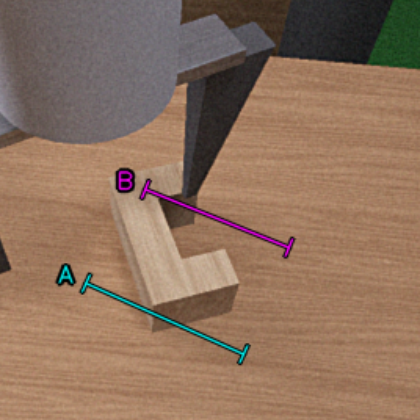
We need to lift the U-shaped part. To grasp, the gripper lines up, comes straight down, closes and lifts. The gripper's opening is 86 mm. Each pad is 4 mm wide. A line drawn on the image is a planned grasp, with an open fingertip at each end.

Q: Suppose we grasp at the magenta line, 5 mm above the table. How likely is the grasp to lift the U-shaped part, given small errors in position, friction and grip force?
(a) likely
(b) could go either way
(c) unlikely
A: c
